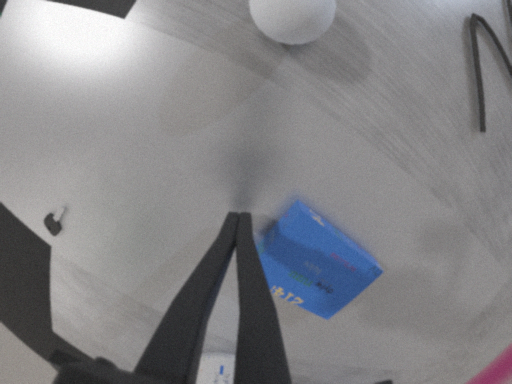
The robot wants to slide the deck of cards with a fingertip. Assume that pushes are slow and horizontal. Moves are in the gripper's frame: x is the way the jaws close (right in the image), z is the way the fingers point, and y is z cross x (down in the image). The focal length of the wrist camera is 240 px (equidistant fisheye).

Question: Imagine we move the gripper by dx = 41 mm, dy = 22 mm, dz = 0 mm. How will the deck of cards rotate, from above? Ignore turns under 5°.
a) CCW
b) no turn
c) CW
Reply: c
